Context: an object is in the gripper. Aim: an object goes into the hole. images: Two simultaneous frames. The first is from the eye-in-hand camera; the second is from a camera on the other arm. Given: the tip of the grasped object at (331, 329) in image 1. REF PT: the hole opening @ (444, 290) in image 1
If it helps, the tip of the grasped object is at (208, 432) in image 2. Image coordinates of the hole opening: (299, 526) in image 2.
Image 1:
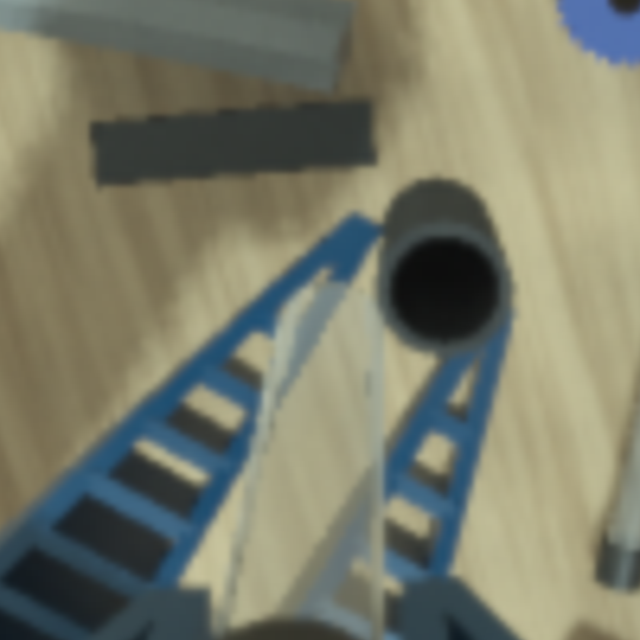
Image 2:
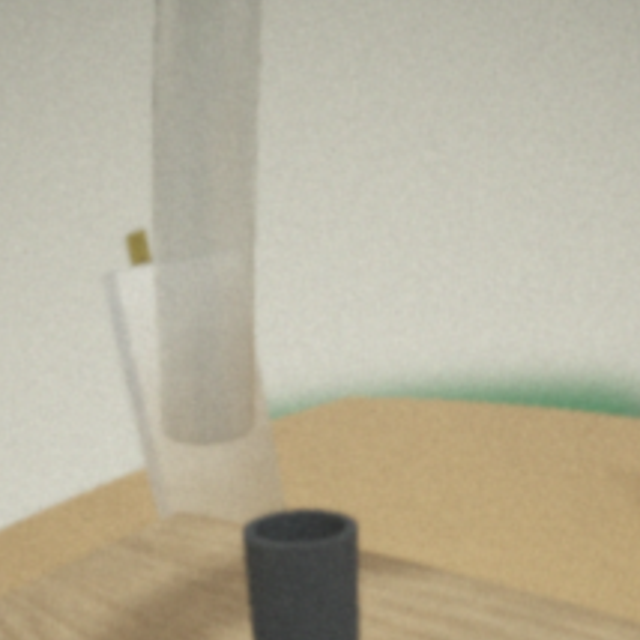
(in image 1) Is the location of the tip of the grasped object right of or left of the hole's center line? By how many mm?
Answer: 12.6 mm left

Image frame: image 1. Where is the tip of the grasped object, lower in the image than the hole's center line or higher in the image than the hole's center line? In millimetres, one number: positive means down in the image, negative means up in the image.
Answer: 1.3

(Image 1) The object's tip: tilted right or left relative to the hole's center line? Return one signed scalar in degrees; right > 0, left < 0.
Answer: -0.7

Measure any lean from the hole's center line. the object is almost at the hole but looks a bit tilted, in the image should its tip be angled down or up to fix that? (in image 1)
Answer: its tip should be angled down.

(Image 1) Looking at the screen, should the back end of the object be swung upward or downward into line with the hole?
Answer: upward
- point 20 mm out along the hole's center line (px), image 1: (449, 327)
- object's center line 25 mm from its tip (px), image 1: (321, 418)
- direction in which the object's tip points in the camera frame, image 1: [0.00, -0.52, 0.85]
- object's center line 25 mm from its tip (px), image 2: (204, 234)
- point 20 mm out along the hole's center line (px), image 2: (292, 387)
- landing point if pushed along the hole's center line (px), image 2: (220, 548)
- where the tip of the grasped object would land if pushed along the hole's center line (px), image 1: (337, 300)
